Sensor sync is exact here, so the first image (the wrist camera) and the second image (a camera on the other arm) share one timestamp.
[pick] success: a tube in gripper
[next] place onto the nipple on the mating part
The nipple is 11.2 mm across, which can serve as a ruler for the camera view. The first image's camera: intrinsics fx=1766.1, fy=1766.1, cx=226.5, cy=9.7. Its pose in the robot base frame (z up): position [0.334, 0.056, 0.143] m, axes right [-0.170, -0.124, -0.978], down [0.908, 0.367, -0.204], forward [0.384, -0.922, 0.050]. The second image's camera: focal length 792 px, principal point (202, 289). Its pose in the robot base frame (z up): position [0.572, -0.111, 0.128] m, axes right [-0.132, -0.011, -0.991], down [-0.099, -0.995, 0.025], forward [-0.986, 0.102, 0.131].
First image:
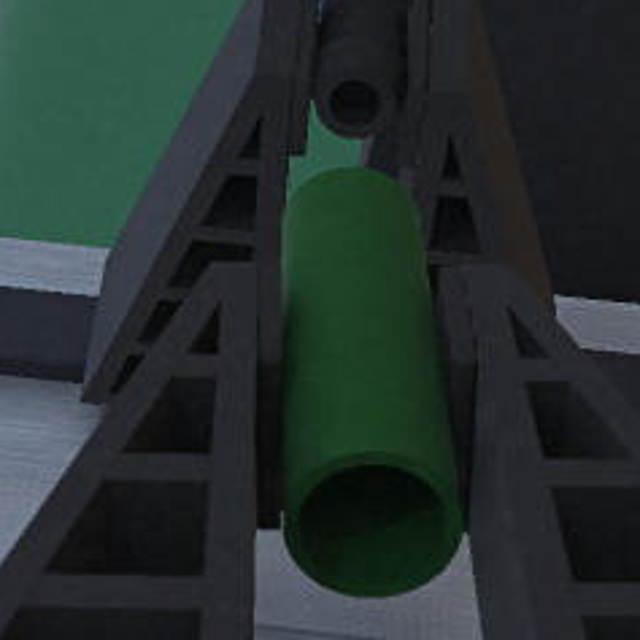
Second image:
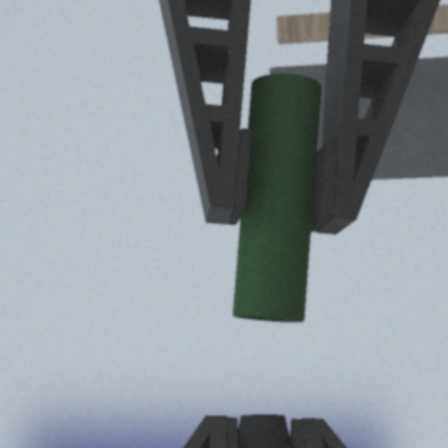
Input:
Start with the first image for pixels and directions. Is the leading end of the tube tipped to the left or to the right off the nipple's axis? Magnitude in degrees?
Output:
Left, 6 degrees
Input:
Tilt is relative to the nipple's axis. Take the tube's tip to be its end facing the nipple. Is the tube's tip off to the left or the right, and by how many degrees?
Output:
The left, 6°
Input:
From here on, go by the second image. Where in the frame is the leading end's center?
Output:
(268, 319)
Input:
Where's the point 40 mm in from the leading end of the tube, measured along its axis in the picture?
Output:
(283, 117)
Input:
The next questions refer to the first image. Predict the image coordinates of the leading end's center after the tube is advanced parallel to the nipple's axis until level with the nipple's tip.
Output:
(360, 146)
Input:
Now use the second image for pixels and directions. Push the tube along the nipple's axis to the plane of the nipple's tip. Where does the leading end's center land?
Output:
(270, 416)
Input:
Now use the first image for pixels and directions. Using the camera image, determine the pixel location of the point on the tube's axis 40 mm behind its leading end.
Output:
(368, 475)
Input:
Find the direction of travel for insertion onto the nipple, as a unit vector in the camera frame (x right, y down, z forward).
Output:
[0.12, -0.37, 0.92]
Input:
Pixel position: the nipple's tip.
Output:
(354, 103)
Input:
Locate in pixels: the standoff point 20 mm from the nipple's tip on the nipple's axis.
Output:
(342, 187)
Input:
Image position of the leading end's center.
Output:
(350, 226)
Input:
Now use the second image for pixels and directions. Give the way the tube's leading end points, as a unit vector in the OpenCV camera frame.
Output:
[-0.08, 0.99, -0.09]
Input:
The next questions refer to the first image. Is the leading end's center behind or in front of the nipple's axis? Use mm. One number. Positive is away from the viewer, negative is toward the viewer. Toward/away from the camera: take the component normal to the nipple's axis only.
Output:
5
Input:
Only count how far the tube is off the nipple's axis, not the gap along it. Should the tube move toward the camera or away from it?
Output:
toward
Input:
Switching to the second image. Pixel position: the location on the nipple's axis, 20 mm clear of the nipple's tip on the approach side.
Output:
(260, 313)
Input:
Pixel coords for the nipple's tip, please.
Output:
(262, 415)
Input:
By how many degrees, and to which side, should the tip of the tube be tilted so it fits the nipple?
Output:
6° to the right
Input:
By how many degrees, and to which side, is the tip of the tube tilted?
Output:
6° to the left
